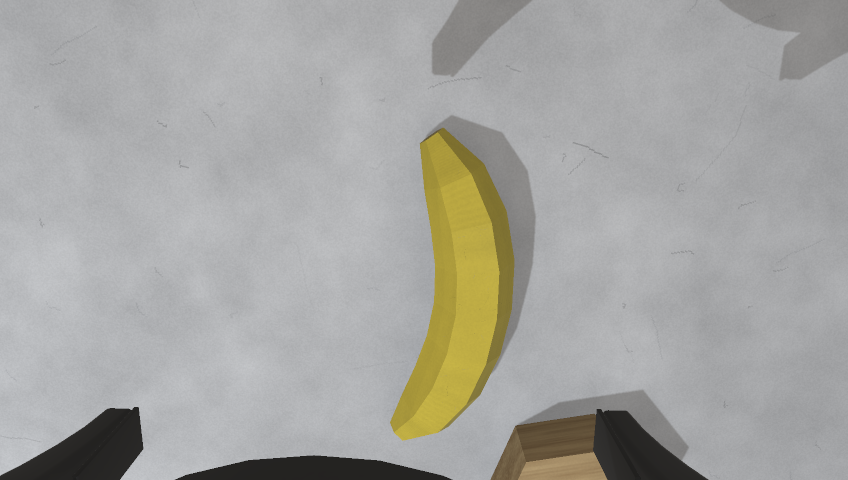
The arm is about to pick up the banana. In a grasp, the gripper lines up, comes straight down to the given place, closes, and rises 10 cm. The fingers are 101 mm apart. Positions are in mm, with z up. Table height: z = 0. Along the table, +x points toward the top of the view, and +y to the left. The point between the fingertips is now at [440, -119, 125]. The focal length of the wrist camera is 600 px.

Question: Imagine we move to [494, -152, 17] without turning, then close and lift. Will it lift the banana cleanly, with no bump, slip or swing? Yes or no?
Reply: No

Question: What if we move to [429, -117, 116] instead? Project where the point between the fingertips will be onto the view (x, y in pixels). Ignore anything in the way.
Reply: [366, 446]

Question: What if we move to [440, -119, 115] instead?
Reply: [372, 404]

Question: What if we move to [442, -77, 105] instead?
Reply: [210, 379]

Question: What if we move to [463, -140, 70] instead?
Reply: [451, 260]

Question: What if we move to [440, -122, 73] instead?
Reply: [393, 336]

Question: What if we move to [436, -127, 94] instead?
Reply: [406, 377]
